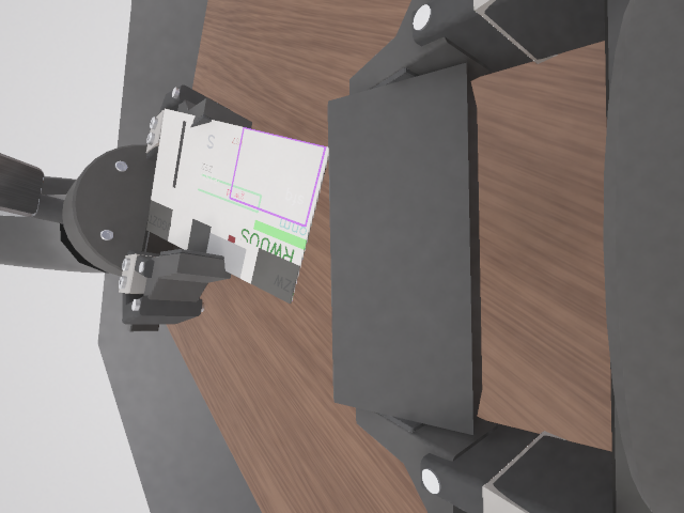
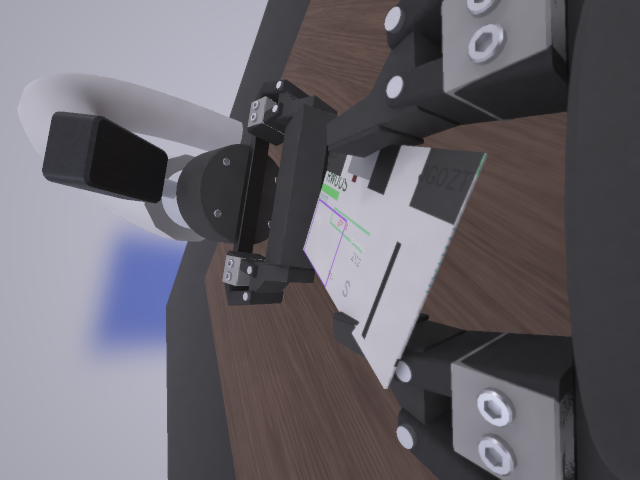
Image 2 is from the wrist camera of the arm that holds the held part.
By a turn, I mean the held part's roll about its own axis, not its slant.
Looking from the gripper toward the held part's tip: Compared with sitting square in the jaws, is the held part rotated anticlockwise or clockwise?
clockwise
